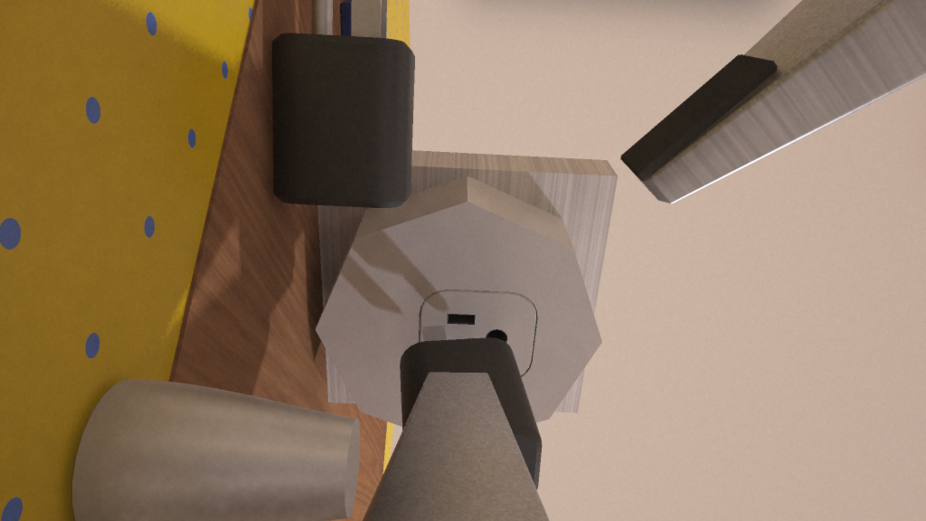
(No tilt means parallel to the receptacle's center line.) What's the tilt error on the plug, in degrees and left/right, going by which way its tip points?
6.8° left
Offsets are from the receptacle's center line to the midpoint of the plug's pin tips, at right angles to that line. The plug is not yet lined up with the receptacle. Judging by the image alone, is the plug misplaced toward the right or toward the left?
Toward the left
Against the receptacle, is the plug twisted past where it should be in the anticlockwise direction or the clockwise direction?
anticlockwise
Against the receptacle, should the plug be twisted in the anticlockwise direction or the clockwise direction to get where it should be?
clockwise
